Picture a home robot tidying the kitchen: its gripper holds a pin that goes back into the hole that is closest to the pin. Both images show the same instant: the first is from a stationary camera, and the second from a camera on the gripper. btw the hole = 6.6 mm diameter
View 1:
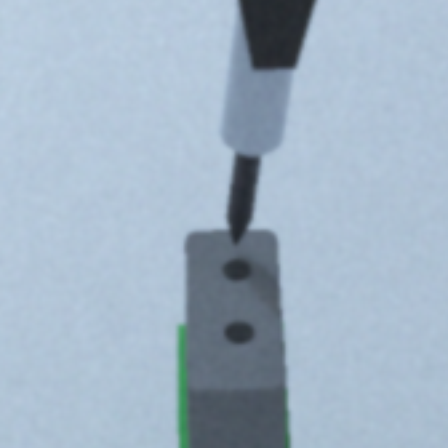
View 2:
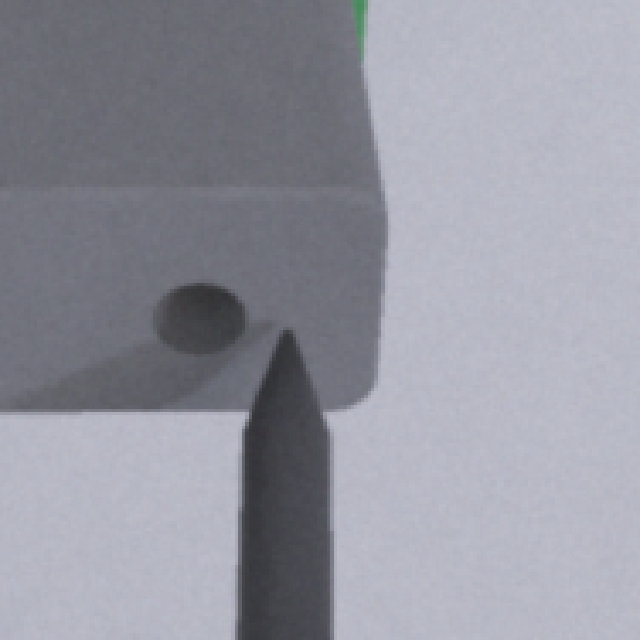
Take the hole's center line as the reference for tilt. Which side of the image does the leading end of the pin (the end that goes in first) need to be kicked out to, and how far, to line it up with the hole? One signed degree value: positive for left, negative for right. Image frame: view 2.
5°

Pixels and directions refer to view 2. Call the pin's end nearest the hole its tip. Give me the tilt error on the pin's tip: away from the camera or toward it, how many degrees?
Toward the camera, 5°

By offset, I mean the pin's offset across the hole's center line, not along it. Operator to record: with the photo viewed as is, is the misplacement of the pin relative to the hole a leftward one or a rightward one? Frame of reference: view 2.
Rightward
